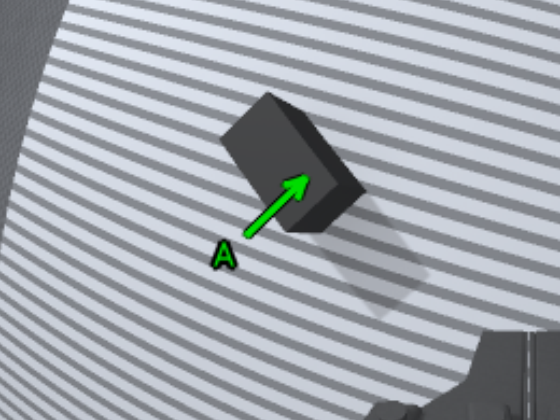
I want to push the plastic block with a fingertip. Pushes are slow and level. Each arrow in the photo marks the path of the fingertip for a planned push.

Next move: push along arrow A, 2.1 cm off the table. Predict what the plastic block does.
It slides, and turns counterclockwise by about 45° (seen from above).
